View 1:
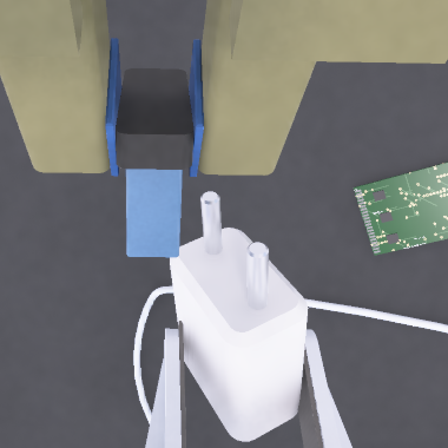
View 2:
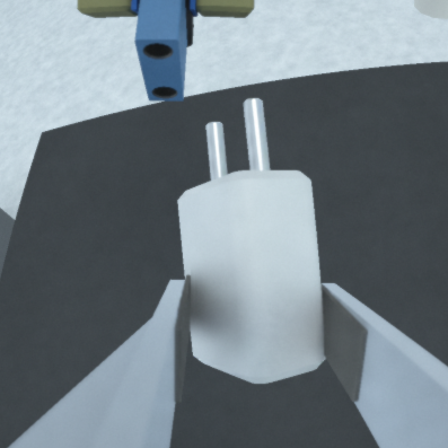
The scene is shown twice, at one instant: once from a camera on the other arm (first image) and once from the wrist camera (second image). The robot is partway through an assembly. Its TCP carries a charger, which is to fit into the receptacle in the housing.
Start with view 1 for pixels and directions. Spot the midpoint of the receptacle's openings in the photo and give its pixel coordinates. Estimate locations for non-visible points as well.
(153, 213)

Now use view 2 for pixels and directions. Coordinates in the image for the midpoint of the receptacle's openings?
(161, 73)

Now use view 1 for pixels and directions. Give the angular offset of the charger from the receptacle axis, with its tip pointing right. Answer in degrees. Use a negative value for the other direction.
-6.1

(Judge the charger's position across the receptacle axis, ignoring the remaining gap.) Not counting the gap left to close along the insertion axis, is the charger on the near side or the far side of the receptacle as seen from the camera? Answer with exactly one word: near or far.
far

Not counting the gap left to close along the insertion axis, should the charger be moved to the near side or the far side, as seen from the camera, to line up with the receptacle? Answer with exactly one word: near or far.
near

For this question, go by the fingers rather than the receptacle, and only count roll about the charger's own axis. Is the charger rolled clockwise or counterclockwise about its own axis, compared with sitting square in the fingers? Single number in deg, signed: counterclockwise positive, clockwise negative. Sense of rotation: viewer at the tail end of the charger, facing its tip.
-25.9

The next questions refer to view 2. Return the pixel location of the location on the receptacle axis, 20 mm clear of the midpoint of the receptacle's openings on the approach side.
(155, 152)

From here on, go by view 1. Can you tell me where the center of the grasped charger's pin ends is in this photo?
(232, 220)

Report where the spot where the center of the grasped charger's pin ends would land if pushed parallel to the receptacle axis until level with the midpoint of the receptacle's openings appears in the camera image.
(234, 195)

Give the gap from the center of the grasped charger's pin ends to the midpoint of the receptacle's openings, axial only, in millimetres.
6

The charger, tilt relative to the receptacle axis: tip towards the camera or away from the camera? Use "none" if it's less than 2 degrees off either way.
Towards

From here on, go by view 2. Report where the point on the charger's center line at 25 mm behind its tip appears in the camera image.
(242, 215)

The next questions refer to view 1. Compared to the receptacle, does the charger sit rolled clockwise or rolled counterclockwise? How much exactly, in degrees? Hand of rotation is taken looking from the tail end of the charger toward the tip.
25.3 degrees clockwise

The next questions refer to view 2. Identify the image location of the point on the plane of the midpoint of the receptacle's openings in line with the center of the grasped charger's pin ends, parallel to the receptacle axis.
(232, 90)

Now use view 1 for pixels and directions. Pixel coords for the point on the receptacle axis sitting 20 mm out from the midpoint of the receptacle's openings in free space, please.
(152, 293)

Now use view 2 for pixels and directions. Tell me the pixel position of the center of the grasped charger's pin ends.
(232, 112)

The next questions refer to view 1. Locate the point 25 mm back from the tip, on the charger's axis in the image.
(235, 297)

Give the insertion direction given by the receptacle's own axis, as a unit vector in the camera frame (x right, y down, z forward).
[0.02, -0.87, -0.48]

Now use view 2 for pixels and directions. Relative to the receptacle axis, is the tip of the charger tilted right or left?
Left

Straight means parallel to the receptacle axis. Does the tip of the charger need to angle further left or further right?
Further right
